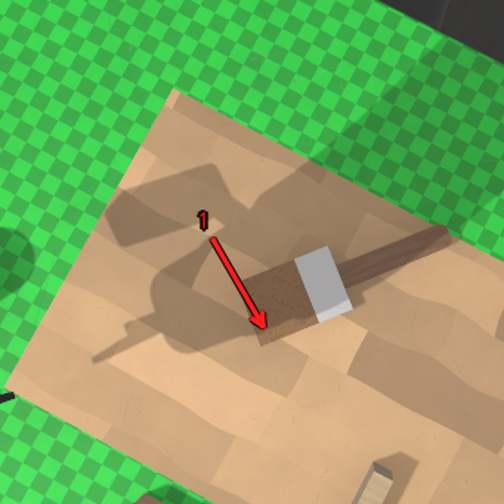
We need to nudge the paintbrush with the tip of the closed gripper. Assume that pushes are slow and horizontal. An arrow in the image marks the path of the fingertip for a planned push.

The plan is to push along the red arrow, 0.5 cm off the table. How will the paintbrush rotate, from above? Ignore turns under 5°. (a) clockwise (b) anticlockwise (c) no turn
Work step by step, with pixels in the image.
The push goes from (212, 239) to (263, 326).
In the image, it goes mostly down.
The center of mass is at (331, 281).
The push's line passes left of the center of mass.
Pushing down, left of the center of mass, turns it counterclockwise.
Answer: b
